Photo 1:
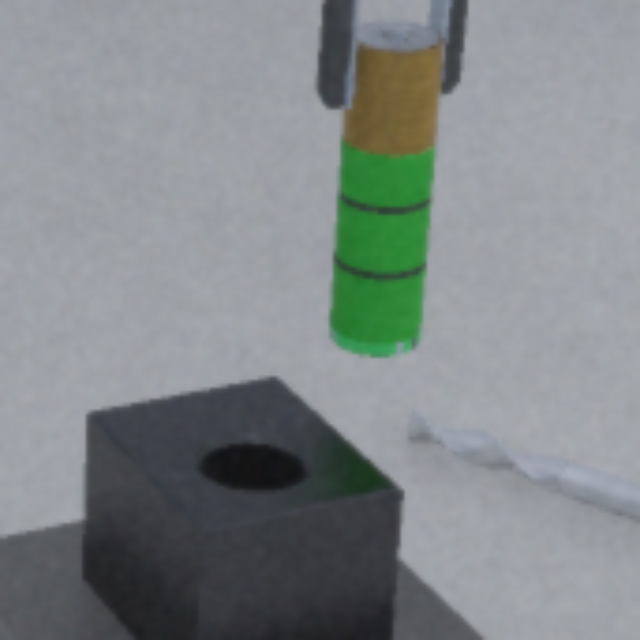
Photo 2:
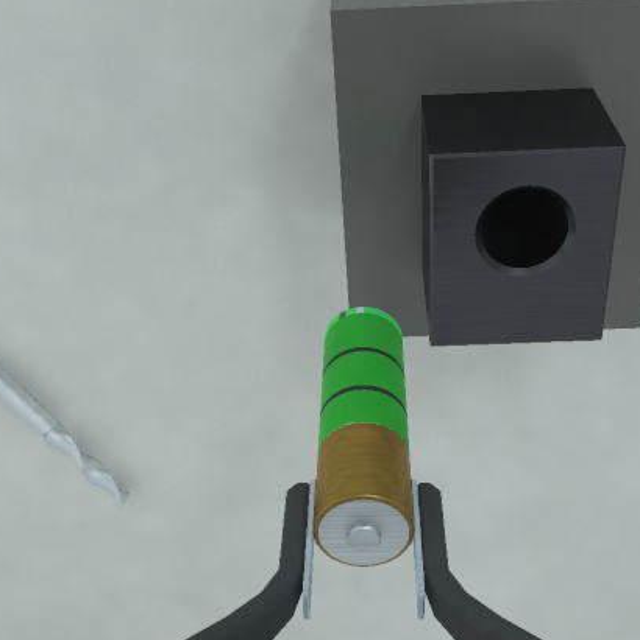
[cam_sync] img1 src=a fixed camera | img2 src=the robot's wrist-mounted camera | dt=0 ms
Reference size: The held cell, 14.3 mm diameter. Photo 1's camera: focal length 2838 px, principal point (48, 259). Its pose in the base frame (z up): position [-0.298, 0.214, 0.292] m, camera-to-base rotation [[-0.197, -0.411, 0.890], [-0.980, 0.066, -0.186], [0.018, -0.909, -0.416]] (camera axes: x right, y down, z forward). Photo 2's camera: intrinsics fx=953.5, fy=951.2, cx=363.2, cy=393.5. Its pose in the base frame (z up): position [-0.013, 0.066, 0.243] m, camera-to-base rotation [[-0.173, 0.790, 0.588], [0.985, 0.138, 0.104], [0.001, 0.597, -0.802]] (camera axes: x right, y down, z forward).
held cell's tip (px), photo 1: (374, 338)
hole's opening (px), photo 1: (253, 462)
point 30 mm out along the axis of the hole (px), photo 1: (263, 277)
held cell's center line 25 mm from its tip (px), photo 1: (385, 190)
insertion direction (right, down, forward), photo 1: [-0.02, 0.91, 0.42]
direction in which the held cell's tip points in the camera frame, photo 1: [-0.02, 0.91, 0.42]
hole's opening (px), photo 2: (525, 232)
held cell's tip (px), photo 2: (363, 339)
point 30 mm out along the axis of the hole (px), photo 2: (552, 322)
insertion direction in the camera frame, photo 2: [0.00, -0.60, 0.80]
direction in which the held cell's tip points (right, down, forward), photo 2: [0.00, -0.60, 0.80]
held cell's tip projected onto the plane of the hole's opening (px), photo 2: (363, 317)
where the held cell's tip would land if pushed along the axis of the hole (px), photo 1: (371, 380)

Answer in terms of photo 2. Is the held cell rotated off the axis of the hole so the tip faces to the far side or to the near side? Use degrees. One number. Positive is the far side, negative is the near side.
0.0

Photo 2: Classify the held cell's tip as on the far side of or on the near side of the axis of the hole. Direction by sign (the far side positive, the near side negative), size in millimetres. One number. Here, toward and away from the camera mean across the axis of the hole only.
12.9

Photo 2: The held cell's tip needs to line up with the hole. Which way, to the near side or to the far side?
near side

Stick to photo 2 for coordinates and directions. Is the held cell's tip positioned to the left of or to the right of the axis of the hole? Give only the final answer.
left

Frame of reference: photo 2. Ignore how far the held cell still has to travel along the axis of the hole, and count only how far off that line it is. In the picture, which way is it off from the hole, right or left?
left

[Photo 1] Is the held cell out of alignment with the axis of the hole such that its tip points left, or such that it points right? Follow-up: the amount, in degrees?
0.0°
